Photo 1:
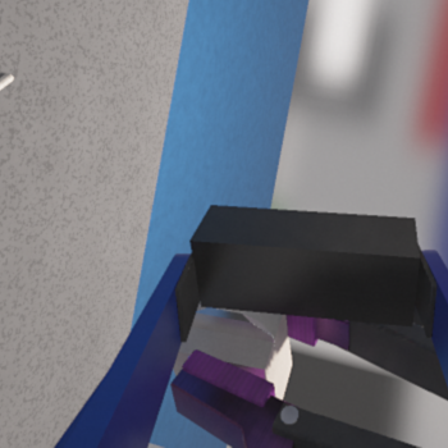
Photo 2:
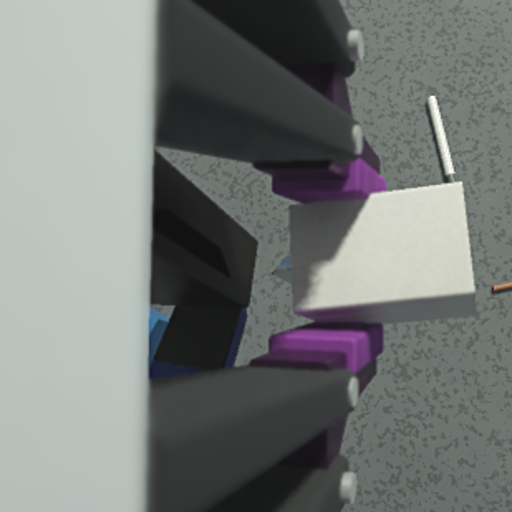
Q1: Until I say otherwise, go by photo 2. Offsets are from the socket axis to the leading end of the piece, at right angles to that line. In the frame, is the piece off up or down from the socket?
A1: down

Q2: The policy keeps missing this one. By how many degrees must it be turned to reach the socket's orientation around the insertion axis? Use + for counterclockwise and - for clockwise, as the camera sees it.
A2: -5°

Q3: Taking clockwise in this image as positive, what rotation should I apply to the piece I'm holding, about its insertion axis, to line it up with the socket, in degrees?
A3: +5°

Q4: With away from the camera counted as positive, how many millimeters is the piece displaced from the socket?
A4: 24.3 mm

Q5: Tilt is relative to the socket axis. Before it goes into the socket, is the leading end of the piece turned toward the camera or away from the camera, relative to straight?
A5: toward

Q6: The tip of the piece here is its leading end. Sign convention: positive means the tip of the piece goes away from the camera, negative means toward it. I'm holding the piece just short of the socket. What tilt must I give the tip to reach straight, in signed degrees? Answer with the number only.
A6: 2

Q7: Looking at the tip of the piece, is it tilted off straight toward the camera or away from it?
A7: Toward

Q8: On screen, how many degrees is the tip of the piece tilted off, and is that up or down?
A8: 7°, down
